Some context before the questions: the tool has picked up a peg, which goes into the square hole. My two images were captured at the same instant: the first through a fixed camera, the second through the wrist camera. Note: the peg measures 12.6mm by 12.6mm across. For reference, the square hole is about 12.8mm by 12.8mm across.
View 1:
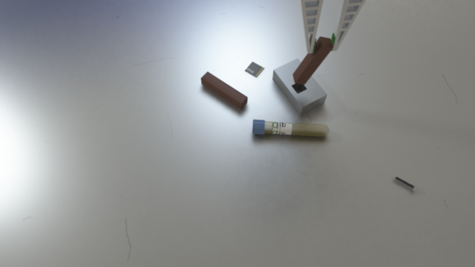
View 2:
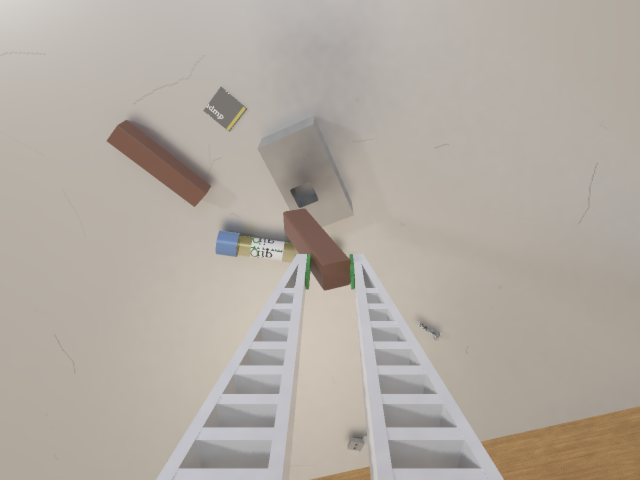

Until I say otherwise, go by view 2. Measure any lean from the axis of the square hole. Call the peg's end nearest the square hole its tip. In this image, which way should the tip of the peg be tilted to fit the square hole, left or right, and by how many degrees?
Right, 20 degrees
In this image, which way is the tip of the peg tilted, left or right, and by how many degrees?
Left, 20 degrees
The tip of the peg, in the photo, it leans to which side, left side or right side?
left
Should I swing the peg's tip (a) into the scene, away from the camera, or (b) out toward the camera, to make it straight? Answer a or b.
b
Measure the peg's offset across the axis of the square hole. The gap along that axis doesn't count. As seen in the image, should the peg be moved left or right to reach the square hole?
Right
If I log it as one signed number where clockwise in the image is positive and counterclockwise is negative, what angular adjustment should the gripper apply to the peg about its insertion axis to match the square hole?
-23°
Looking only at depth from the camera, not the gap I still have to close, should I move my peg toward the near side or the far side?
Toward the near side.
